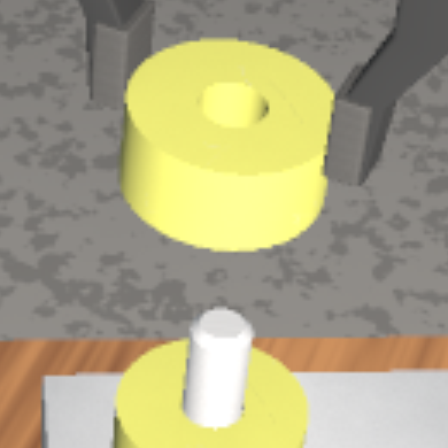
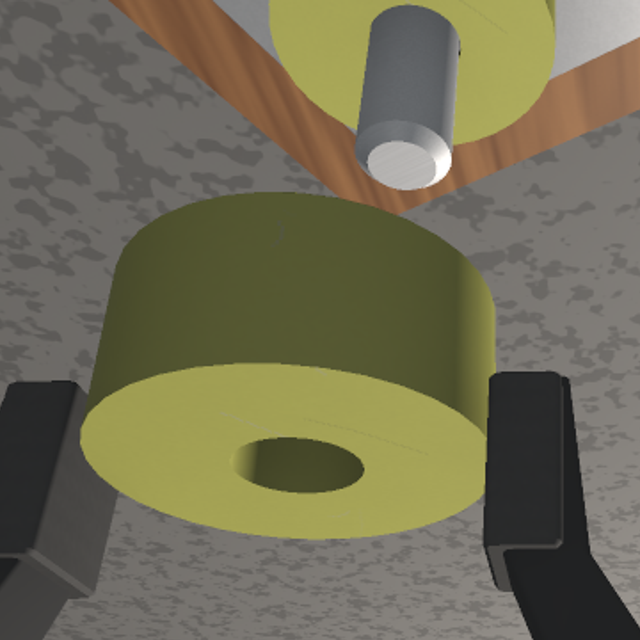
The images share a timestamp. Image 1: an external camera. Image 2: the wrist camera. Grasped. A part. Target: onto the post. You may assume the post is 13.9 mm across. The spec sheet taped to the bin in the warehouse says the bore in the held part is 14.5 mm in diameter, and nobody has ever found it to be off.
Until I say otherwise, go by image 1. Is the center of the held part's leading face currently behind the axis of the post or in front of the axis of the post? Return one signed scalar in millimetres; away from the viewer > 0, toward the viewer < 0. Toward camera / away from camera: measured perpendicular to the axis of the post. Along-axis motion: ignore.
+10
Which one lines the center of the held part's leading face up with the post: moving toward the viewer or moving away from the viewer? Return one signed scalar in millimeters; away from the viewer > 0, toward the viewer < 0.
-10
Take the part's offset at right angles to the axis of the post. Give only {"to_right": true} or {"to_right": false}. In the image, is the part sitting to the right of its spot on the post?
{"to_right": false}
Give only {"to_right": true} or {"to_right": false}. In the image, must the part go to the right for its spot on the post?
{"to_right": true}
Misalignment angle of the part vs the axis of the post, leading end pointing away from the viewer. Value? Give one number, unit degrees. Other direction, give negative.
+1
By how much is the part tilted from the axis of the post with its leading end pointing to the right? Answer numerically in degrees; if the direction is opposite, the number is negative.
-2
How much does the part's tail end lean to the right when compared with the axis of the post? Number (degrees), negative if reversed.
+2
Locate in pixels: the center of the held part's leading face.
(221, 180)
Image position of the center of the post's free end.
(222, 323)
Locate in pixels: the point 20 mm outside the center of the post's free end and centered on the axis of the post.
(230, 255)
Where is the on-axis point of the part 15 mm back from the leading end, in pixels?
(230, 126)
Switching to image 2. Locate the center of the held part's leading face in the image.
(313, 313)
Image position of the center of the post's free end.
(402, 166)
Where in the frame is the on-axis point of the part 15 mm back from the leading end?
(302, 421)
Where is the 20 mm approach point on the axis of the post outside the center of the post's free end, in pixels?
(390, 277)
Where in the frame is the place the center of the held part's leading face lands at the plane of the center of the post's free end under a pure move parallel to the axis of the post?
(340, 122)
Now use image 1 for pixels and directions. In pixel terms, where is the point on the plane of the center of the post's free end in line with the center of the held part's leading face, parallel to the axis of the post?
(209, 290)
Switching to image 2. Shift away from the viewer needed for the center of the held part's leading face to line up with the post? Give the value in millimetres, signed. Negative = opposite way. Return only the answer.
+6
